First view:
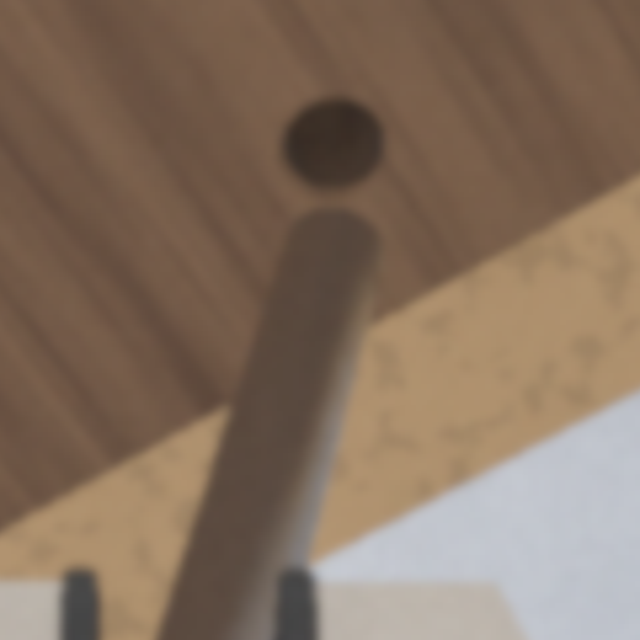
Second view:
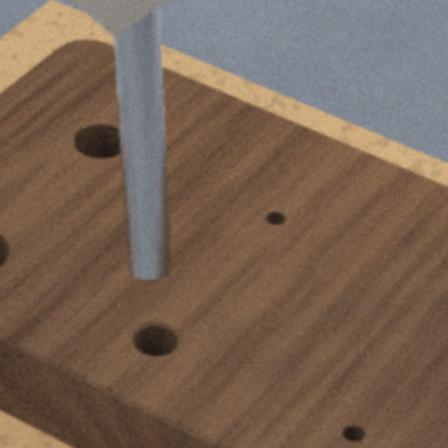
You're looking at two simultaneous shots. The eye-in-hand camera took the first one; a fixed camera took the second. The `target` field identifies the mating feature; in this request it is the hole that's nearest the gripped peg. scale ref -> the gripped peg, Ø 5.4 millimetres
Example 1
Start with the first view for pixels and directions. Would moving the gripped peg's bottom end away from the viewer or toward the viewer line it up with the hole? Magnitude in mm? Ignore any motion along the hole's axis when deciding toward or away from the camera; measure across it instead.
Toward, 0.4 mm
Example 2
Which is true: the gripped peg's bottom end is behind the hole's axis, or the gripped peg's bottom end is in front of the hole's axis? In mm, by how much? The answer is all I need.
Behind, 0.4 mm
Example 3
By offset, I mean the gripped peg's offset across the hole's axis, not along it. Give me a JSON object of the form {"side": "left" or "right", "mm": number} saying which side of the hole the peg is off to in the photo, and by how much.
{"side": "left", "mm": 0.9}
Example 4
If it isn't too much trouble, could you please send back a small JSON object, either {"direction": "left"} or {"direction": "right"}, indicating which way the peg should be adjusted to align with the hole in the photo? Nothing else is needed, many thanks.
{"direction": "right"}
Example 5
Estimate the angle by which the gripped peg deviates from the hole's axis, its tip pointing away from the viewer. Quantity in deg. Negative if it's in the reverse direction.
4
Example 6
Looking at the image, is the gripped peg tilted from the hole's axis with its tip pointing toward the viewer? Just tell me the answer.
No
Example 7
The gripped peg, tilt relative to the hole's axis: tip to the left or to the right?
Right
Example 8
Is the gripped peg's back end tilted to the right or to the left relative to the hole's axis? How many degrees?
Left, 11°
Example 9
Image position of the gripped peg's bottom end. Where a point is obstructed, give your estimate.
x=335, y=249
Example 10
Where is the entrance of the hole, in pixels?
x=335, y=148
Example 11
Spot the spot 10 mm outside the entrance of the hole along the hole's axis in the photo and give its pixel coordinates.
x=349, y=230
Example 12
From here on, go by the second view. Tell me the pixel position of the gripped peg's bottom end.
x=150, y=271
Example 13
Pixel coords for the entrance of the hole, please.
x=155, y=338
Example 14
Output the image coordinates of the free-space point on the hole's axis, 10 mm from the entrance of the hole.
x=156, y=280
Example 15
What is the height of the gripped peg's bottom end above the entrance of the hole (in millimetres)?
11.0 mm
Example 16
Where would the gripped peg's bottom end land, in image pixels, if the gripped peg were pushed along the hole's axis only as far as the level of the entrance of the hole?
x=149, y=335
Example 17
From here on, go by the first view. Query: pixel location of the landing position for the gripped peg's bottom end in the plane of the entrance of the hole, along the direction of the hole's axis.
x=320, y=157
